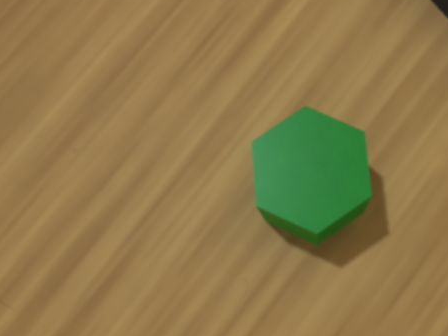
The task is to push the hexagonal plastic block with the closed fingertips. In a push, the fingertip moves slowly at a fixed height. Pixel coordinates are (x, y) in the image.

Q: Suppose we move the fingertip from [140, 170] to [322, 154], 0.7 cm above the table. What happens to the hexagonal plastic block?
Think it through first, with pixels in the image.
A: In the image, it goes mostly right.
The center of mass is at [311, 179]. Projected to the push's height, it's at [312, 184].
The push's line passes above the center of mass.
Pushing right, above the center of mass, turns it clockwise.
Answer: It slides, and turns clockwise by about 55° (seen from above).
